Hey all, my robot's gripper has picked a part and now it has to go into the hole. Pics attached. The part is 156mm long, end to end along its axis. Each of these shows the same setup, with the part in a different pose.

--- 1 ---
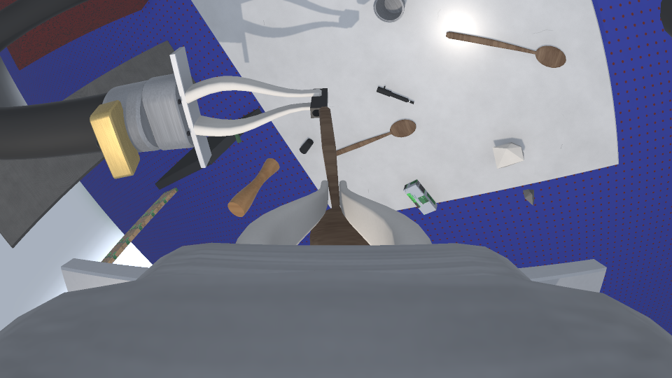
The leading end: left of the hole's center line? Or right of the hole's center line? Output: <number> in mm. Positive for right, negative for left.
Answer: 4.3
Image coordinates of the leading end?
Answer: x=324, y=108
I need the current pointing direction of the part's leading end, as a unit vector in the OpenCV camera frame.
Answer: [-0.08, -0.64, 0.76]

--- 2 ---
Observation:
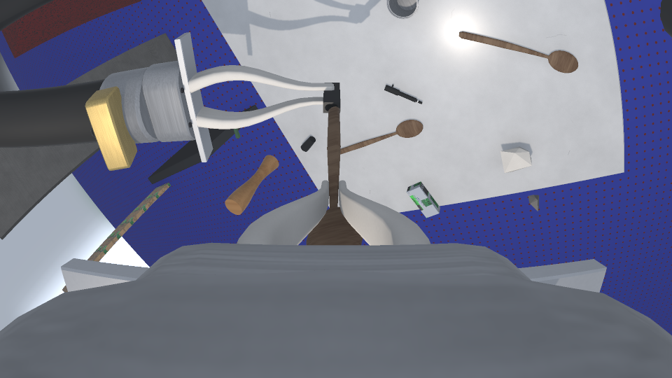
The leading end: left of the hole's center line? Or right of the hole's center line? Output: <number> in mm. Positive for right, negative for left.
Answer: 1.8
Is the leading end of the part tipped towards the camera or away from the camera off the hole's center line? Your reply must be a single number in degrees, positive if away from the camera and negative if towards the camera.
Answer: 0
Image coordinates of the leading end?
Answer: x=334, y=108
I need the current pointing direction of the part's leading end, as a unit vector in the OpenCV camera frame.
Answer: [0.00, -0.64, 0.77]

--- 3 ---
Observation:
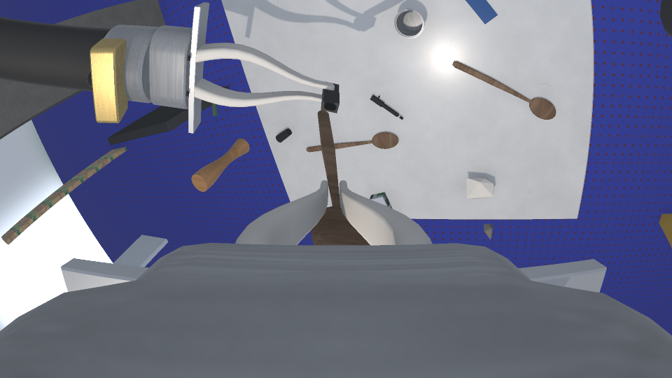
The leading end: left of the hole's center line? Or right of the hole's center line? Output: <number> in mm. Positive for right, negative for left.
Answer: -5.7
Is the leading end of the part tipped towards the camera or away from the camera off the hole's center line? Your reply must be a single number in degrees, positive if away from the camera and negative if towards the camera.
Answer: 2
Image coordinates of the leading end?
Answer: x=322, y=111
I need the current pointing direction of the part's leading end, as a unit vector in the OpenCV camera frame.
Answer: [-0.09, -0.61, 0.78]

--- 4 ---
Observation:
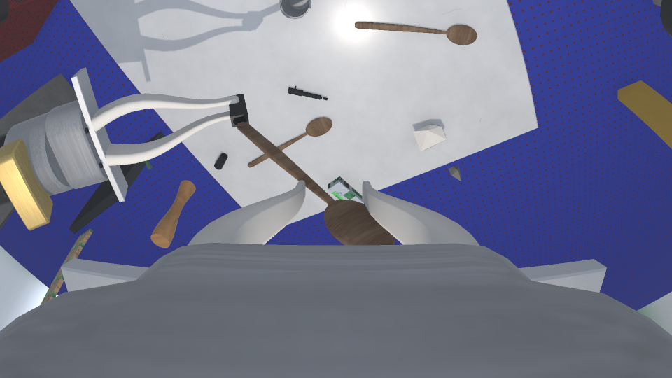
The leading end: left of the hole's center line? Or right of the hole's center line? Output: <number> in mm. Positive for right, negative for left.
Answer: 0.0
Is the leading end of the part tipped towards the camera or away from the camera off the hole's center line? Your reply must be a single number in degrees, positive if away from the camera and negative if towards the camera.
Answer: 0
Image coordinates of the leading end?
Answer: x=240, y=124
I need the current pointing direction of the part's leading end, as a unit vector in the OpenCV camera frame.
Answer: [-0.62, -0.49, 0.62]

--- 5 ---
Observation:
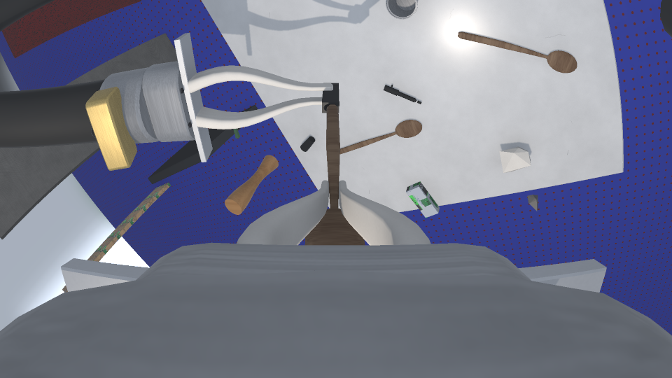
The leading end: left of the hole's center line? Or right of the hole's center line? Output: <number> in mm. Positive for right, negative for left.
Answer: 1.5
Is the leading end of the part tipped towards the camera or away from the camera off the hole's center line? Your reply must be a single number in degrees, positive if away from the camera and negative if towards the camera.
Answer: -1
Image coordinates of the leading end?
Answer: x=332, y=106
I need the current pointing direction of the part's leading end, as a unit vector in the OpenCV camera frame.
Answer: [-0.02, -0.66, 0.75]

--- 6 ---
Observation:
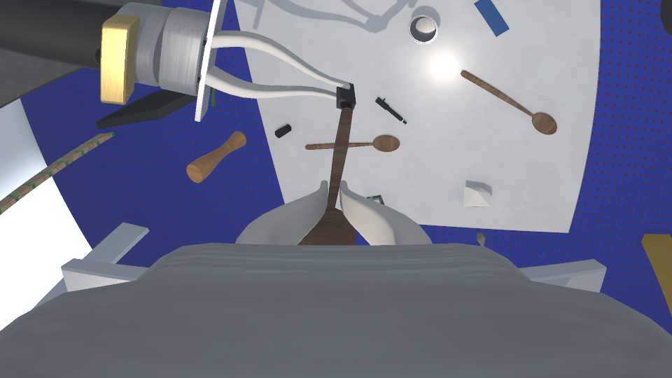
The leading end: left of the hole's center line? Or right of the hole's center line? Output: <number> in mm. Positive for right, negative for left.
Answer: 0.7
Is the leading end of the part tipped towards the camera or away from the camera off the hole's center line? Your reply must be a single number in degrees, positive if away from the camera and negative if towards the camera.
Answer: 1
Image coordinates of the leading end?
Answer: x=347, y=109
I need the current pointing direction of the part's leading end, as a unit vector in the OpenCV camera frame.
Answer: [0.10, -0.63, 0.77]

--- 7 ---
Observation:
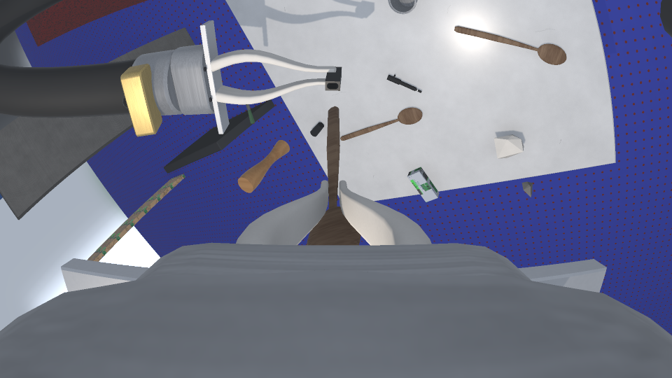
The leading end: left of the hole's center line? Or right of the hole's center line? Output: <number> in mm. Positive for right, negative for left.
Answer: 3.5
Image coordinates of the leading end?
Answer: x=333, y=108
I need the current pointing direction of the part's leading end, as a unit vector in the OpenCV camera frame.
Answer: [0.00, -0.64, 0.77]
